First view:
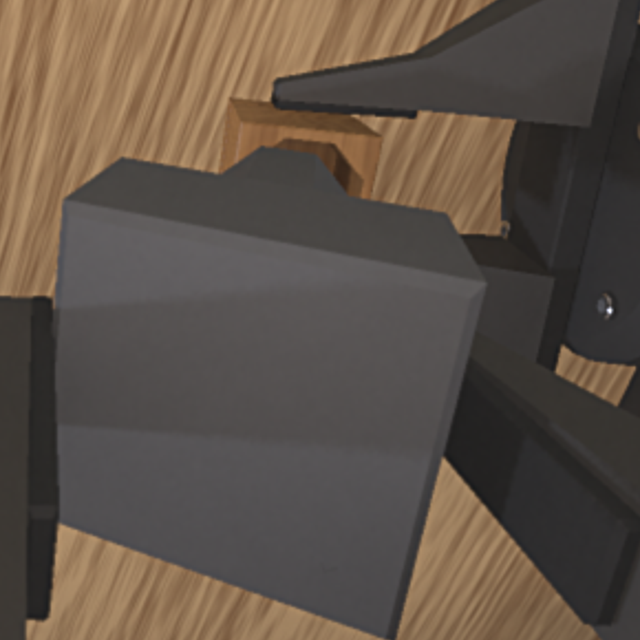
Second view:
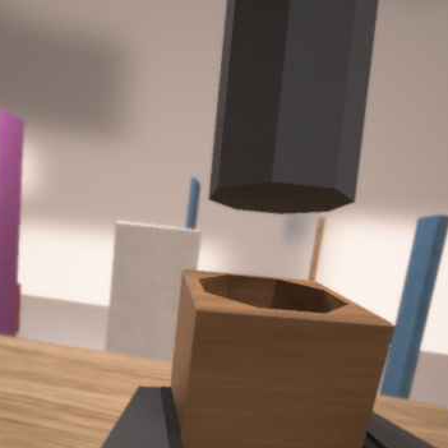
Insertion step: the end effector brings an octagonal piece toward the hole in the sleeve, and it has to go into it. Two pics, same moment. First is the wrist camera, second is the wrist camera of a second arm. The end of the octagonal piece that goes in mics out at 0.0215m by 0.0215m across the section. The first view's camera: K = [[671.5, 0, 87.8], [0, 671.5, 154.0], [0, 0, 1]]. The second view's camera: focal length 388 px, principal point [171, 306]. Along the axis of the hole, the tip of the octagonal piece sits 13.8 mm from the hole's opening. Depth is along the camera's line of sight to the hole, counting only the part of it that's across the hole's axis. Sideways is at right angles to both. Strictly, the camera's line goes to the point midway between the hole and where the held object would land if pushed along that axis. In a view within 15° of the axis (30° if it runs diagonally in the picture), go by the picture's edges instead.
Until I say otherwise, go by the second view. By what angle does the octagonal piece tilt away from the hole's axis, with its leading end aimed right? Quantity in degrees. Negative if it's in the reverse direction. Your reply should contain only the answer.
4

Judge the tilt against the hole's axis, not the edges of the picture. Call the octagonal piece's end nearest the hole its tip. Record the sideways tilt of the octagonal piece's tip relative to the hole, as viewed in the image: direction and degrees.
Right, 4°

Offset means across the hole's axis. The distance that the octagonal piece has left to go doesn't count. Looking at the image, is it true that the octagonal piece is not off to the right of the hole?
Yes

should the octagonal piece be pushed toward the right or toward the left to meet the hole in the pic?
toward the right

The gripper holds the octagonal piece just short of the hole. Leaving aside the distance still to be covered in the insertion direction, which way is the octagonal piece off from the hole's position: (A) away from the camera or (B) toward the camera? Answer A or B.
A

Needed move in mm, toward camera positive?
6 mm

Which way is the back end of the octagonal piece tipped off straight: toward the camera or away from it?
The back end is tipped away from the camera.

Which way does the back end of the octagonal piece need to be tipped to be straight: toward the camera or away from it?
The back end needs to be tipped toward the camera.
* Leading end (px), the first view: [278, 210]
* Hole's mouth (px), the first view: [300, 196]
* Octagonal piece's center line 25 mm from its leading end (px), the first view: [265, 262]
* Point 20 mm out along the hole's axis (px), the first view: [322, 232]
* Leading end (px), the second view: [277, 200]
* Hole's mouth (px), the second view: [269, 290]
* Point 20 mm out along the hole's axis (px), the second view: [292, 156]
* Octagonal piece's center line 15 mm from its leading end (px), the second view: [287, 106]
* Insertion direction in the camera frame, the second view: [-0.10, 0.96, 0.27]
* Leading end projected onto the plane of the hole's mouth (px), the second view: [263, 282]
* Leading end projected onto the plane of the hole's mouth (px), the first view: [267, 188]

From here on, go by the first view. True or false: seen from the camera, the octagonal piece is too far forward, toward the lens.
True

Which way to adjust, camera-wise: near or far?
Far.
